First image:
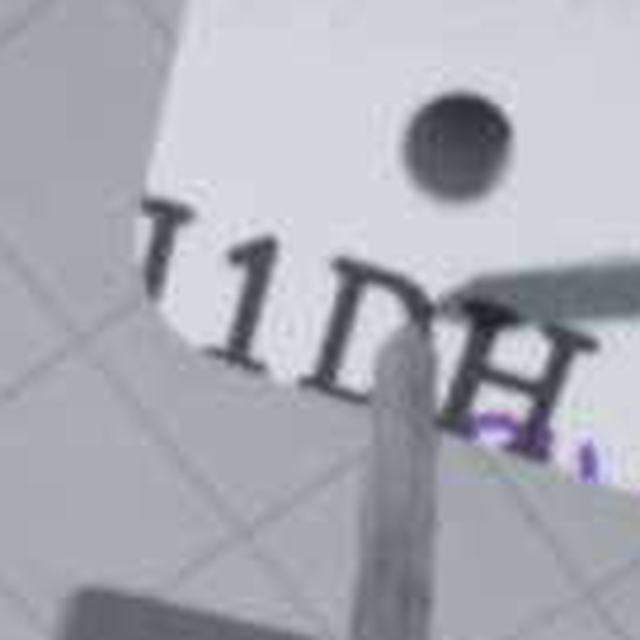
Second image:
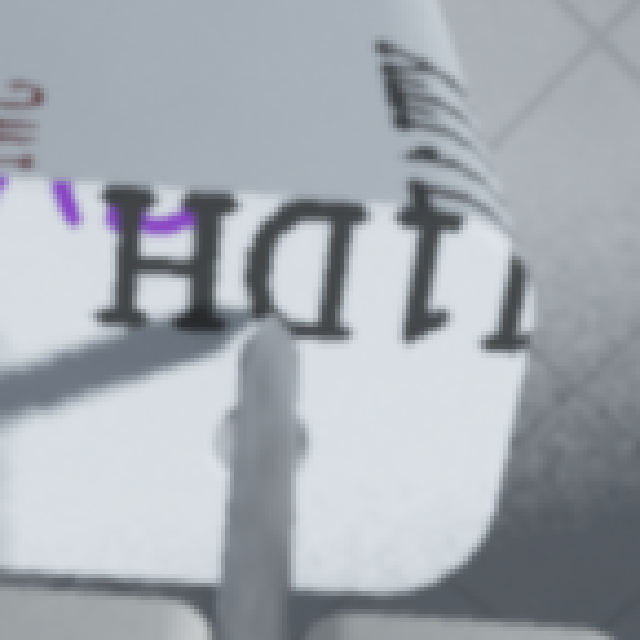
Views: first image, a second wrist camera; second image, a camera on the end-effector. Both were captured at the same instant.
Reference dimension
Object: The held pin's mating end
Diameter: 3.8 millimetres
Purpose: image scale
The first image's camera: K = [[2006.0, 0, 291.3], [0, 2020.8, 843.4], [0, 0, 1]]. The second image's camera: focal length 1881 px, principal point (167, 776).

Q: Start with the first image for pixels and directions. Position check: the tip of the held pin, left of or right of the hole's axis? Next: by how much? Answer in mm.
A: left, 1.0 mm
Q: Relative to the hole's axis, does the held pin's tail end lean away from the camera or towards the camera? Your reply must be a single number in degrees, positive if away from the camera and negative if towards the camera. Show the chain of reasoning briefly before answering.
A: If it were straight, the held pin would be seen about 23° from end-on
It's seen about 24° from end-on
Its tail end leans 24 - 23 = 1° away from the camera, so its tip points towards the camera
Final answer: 1
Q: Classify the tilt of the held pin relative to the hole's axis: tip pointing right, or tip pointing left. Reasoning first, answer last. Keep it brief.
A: Tip at (408, 321)
30 mm back along its center line: (393, 584)
If it were straight, that would be at (356, 571)
The difference has a component of 38.4 px right
At about 20.57 px/mm, that's 38.4 / 20.57 = 1.9 mm
Its tail end leans asin(1.9 / 30) = 4° that way, so its tip points left
Final answer: left
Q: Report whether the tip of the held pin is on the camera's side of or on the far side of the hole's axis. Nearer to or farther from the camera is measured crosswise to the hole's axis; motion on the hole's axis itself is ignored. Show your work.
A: The first image: tip at (408, 321), hole at (461, 150)
The second image: tip at (272, 317), hole at (258, 445)
Let g be the gap along the axis, d the offset away from the first image's camera, and s the offset to the right in the first image
s ≈ -1.0 mm
In the first image it looks 10.0 mm out along the axis: 0.32 g + 0.95 d + 0.01 s = 10.0
In the second image it looks -8.1 mm out along the axis: 0.49 g - 0.87 d - 0.03 s = -8.1
Solving: g = 1.3 mm, d = 10.1 mm
Final answer: far side
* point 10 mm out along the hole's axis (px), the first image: (449, 213)
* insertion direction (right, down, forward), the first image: [0.13, -0.61, 0.79]
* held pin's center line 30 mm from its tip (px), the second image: (256, 565)
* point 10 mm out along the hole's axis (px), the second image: (262, 521)
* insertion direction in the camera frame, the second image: [0.01, -0.63, 0.77]
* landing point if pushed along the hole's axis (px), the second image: (271, 307)
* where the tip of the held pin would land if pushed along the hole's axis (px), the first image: (410, 311)
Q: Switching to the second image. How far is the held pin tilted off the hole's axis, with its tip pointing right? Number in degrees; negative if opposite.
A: 4
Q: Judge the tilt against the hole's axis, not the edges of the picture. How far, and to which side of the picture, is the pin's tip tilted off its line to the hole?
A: 4° to the right
